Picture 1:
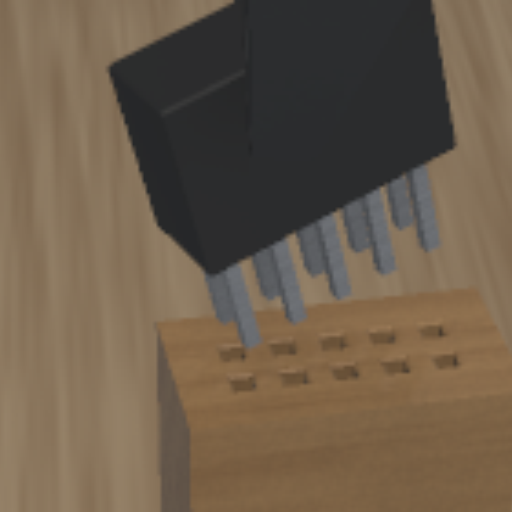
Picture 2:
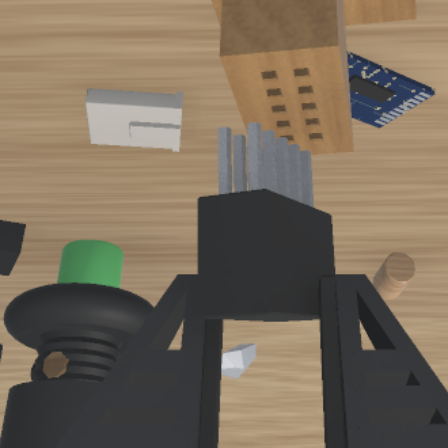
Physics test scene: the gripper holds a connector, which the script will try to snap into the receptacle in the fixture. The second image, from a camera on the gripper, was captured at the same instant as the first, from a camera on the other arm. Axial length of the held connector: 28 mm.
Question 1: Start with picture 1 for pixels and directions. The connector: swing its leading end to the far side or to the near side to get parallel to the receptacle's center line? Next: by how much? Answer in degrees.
4° to the near side

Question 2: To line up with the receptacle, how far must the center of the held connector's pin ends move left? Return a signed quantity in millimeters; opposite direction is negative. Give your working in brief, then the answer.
Leading end at [328, 282], receptacle at [339, 355]
Gap along the axis ≈ 5.5 mm
Pushed straight in, it lands at [326, 330]
Its miss has a component of 15.0 px left
Scale that way ≈ 10.13 px/mm
Offset = 15.0 / 10.13 = 1.5 mm
So: -1.5

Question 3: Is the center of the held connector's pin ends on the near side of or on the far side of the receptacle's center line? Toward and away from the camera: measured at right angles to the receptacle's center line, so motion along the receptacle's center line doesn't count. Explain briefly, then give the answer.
Picture 1: leading end at [328, 282], receptacle at [339, 355]
Picture 2: leading end at [267, 140], receptacle at [293, 108]
Let g be the gap along the axis, d the offset away from picture 1's camera, and s the offset to the right in picture 1
s ≈ -1.5 mm
In picture 1 it looks 6.9 mm out along the axis: 0.82 g + 0.57 d = 6.9
In picture 2 it looks -4.3 mm across the axis (right is positive): -0.99 d + 0.15 s = -4.3
Solving: g = 5.6 mm, d = 4.1 mm
So: Far side

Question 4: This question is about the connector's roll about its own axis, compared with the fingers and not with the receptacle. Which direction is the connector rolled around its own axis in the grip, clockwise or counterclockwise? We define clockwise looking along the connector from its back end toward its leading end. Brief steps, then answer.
Across its leading end, its midline runs from [232, 333] to [423, 231]
Square in the fingers, that would run from [219, 307] to [439, 255]
So it's rolled about 25° counterclockwise
So: Counterclockwise

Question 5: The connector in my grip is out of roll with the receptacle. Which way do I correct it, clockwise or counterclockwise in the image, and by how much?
Clockwise, by 16°.

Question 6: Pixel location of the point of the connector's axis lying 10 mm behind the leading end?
[307, 194]

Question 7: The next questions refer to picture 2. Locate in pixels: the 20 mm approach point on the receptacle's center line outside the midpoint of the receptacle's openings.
[295, 221]

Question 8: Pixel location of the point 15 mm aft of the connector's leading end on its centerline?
[270, 233]

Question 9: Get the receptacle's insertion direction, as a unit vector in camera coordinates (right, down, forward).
[0.00, -0.81, 0.58]

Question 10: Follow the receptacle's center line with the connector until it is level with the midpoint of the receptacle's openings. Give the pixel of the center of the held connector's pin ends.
[267, 111]

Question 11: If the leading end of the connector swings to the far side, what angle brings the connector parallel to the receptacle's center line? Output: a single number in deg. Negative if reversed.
14

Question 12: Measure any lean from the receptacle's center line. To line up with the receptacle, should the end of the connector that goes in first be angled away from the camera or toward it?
away

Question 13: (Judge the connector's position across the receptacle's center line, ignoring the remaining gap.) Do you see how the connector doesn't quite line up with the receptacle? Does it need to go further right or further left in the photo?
It needs to go further right.

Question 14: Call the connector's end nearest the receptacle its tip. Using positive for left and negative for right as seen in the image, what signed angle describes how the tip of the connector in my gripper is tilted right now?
2°
